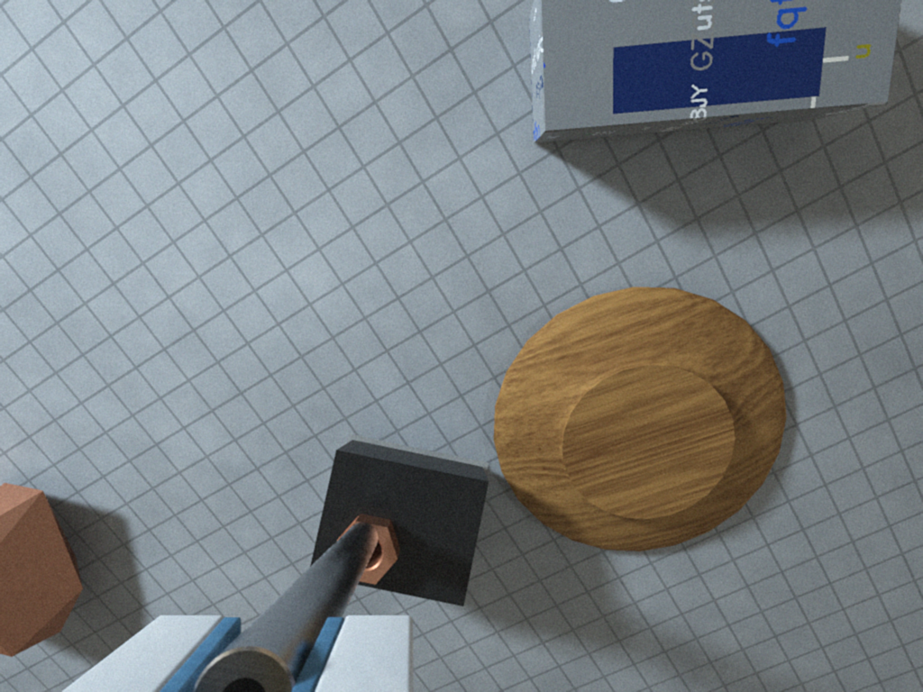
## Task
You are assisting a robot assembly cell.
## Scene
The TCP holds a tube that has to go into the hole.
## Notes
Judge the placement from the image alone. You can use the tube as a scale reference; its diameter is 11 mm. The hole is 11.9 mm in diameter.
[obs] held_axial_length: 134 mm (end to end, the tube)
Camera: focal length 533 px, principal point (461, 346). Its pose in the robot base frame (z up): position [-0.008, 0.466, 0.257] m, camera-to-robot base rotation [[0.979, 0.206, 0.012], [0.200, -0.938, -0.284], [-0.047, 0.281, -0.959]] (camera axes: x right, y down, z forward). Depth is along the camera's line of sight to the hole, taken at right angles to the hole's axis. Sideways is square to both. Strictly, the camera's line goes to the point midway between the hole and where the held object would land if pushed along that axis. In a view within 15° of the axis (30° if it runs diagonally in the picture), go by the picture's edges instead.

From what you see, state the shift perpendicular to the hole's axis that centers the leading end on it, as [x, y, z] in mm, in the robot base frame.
[1.4, -7.1, 2.7]

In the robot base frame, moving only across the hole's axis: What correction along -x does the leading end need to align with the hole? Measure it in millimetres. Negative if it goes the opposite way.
-1.4

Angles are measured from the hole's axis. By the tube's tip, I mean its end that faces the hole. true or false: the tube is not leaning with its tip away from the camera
false

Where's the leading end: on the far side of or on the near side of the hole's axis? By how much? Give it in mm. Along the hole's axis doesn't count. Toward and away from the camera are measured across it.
Near side, 7.0 mm

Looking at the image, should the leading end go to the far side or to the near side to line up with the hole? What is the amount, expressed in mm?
Far side, 7.0 mm
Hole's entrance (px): (365, 552)
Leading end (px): (362, 538)
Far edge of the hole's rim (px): (357, 567)
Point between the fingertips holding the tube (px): (285, 662)
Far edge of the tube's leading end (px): (354, 553)
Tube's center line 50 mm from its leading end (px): (343, 563)
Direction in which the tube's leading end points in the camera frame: [-0.09, 0.22, 0.97]
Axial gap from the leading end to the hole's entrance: 9.5 mm
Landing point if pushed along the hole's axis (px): (366, 531)
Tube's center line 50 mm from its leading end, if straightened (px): (330, 596)
